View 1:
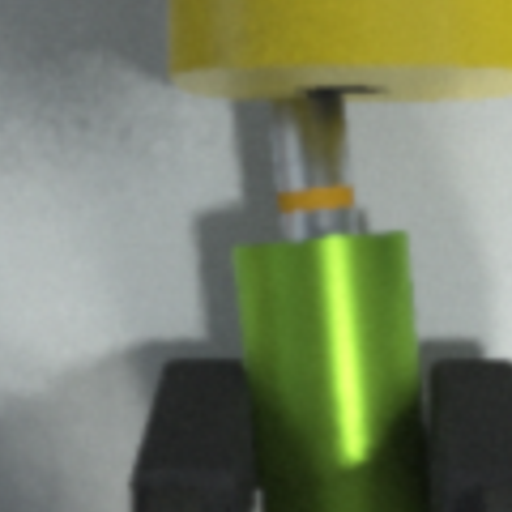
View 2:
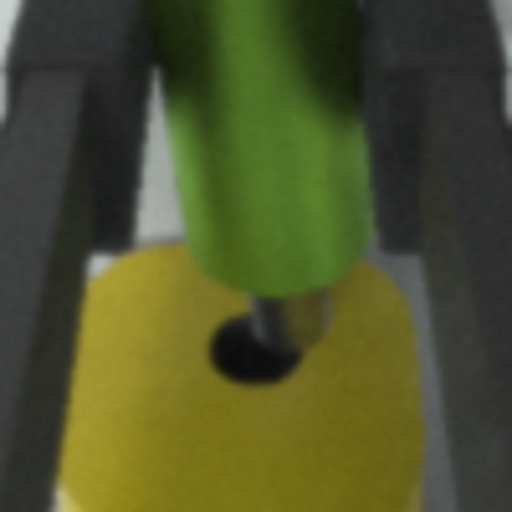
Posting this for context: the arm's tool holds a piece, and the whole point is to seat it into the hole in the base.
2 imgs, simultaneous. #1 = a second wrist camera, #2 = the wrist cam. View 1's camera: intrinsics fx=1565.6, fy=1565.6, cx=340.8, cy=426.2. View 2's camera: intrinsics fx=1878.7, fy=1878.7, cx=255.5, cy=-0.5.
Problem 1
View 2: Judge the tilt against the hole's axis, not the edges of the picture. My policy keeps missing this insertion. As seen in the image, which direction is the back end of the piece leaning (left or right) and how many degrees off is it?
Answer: Left, 6 degrees
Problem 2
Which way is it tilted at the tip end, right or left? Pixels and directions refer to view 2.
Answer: right
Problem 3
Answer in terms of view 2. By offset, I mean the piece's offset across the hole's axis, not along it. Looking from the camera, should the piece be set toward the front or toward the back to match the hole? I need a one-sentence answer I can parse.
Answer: It should be set toward the front.
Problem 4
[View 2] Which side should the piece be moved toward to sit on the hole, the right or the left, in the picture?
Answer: left
